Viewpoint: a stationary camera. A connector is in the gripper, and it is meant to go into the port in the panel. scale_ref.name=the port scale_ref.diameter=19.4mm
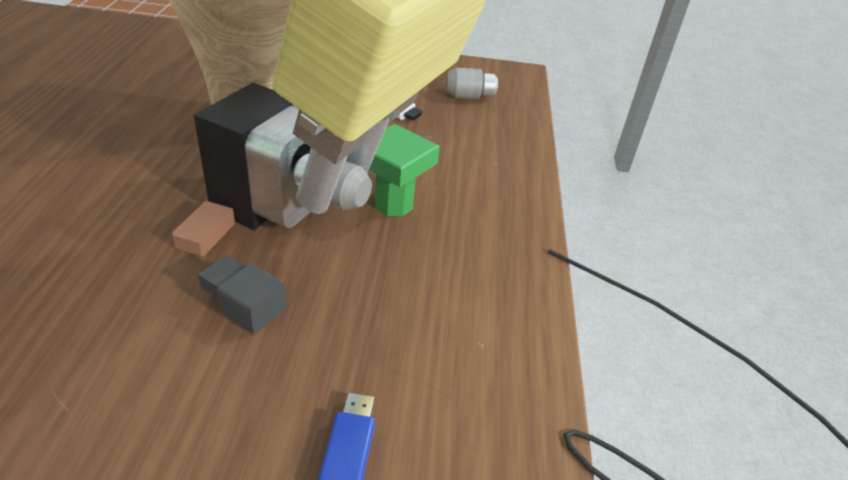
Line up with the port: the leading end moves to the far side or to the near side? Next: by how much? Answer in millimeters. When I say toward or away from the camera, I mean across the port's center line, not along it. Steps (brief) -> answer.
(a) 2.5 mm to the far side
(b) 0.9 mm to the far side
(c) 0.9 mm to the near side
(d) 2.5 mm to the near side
Leading end at [300, 168], port at [301, 159]
Gap along the axis ≈ 3.0 mm
Pushed straight in, it lands at [296, 166]
Its miss has a component of 2.4 px to the near side
Scale that way ≈ 0.95 px/mm
Offset = 2.4 / 0.95 = 2.5 mm
=> a
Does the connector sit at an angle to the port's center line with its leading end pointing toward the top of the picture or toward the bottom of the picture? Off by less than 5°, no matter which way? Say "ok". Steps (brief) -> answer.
Leading end at [300, 168]
30 mm back along its center line: [345, 185]
If it were straight, that would be at [345, 186]
The difference has a component of 1.1 px toward the top of the picture
At about 1.83 px/mm, that's 1.1 / 1.83 = 0.6 mm
Its back end leans asin(0.6 / 30) = 1° that way, so its leading end points toward the bottom of the picture
=> ok
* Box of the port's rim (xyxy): [291, 143, 312, 175]
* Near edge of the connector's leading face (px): [294, 166]
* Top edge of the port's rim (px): [308, 143]
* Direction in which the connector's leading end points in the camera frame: [-0.88, -0.35, 0.34]
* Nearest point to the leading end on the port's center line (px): [306, 161]
